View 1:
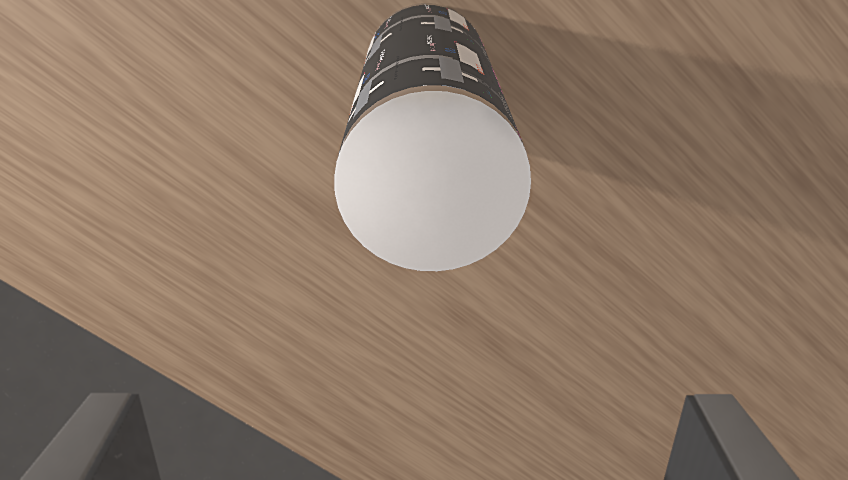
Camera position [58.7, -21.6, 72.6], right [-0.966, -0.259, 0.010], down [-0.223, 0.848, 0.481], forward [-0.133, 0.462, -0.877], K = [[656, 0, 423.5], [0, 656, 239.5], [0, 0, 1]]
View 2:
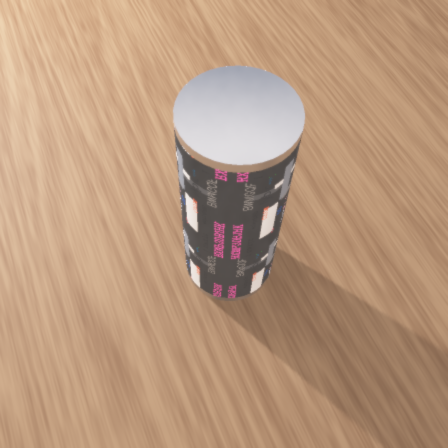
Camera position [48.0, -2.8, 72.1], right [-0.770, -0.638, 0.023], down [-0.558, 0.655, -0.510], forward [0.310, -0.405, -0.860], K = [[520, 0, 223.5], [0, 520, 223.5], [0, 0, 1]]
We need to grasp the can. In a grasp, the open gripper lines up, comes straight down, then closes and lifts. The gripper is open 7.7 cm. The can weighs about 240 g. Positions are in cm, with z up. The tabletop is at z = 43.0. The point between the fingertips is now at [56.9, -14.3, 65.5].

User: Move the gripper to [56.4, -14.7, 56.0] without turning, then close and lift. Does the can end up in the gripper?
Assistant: Yes.

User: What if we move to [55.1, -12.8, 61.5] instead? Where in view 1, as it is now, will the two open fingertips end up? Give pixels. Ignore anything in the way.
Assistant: [298, 372] and [651, 373]

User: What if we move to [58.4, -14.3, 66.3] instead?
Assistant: [22, 472] and [587, 473]

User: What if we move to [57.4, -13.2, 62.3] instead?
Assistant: [178, 360] and [566, 361]

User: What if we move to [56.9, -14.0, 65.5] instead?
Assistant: [153, 464] and [662, 464]
